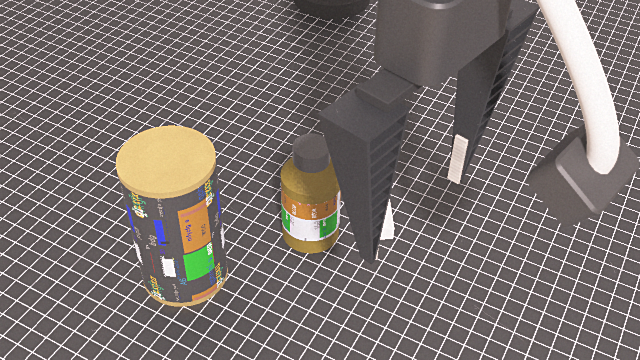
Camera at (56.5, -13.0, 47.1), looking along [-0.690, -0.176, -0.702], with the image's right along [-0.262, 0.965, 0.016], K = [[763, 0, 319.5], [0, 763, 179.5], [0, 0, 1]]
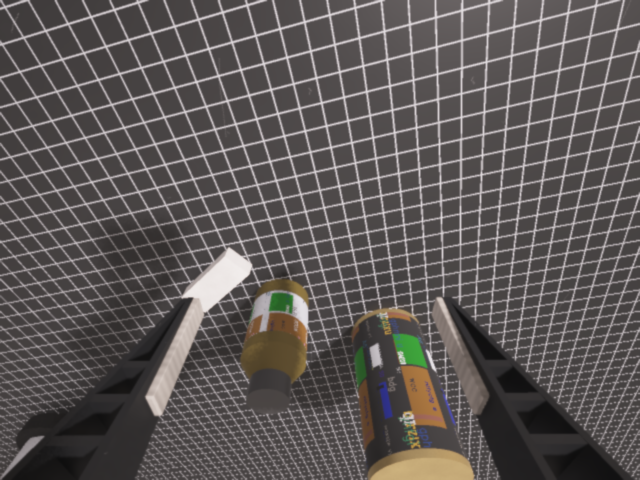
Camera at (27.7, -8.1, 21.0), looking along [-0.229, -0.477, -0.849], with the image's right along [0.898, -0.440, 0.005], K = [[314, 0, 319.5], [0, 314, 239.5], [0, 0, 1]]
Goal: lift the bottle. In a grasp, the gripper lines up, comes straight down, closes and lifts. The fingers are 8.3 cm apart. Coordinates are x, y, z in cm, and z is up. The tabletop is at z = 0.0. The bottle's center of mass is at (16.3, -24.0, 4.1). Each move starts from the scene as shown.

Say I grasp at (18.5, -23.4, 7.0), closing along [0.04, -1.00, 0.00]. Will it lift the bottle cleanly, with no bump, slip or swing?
No.

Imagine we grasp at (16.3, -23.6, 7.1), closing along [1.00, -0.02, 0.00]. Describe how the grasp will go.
It's held firmly, and lifts cleanly.
